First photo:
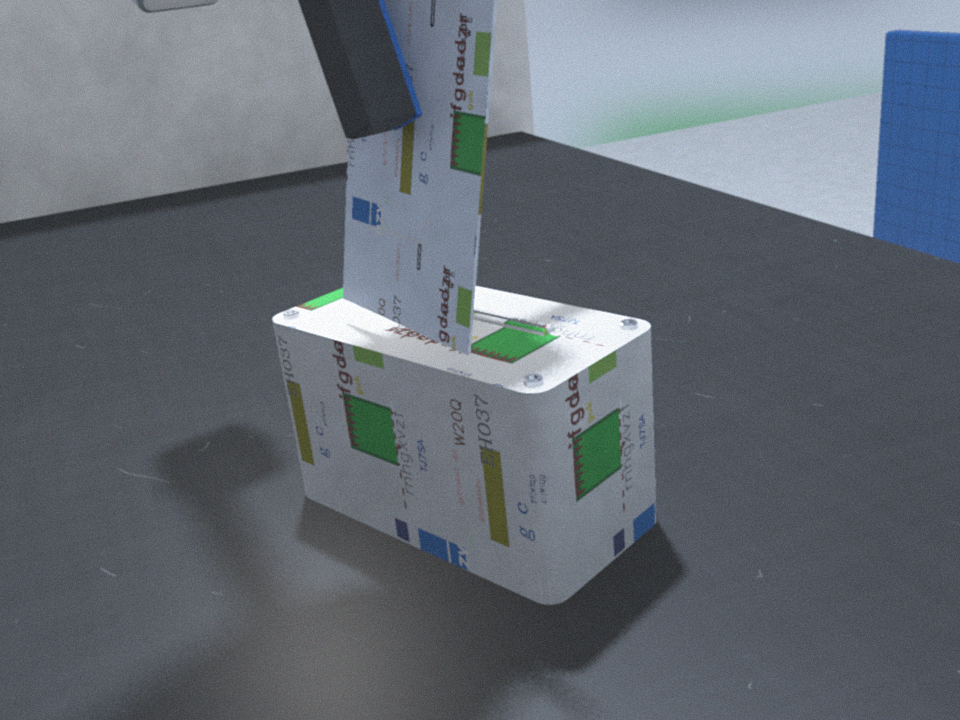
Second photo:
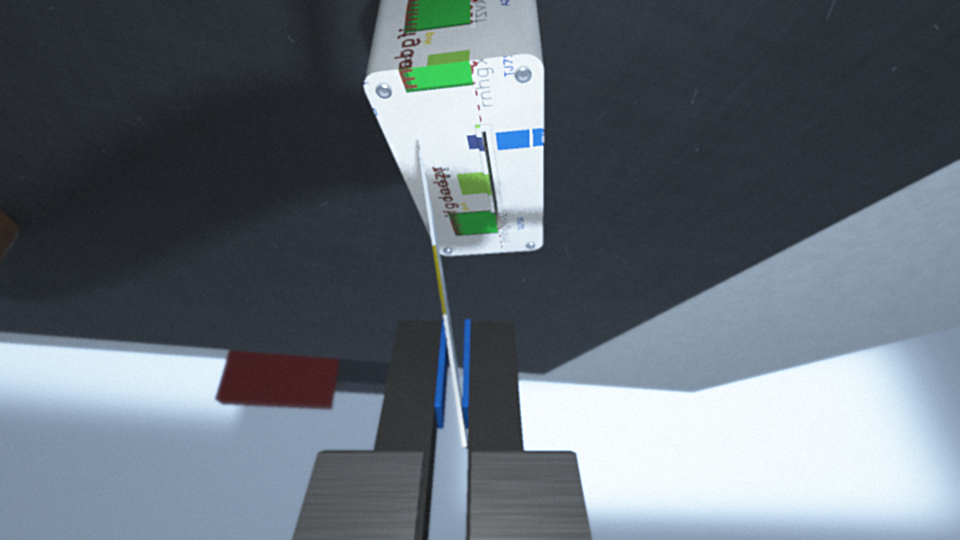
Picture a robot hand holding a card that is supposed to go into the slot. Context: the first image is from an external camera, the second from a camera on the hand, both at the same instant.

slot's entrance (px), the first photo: [466, 309]
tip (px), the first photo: [401, 325]
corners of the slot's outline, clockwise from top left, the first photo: [398, 295], [402, 293], [543, 325], [539, 327]
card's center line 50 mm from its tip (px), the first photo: [412, 128]
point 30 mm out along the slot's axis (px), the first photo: [454, 203]
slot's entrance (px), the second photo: [492, 187]
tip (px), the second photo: [429, 199]
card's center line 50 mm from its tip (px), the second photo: [449, 328]
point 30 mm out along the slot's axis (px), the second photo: [493, 258]
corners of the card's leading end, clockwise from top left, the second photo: [418, 152], [421, 152], [436, 233], [434, 233]
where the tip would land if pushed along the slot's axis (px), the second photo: [429, 191]
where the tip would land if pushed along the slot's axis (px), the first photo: [403, 338]
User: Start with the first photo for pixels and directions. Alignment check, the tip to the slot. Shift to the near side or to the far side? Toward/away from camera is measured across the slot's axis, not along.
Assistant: far side
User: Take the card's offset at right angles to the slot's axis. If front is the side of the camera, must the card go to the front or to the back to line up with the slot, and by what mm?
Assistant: To the back, 16 mm.
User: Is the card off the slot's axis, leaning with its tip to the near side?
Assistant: yes
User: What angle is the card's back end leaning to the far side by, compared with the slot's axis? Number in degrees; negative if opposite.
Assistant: 4
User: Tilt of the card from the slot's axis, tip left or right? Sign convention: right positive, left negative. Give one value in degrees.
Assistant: -10
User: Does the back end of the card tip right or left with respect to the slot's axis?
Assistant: right
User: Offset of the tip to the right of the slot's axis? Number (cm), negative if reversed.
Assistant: -1.8
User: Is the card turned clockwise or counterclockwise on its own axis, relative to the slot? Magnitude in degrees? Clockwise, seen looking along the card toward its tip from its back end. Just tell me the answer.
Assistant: clockwise, 8°
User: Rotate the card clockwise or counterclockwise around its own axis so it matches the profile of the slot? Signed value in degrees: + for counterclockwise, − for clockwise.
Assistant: 8
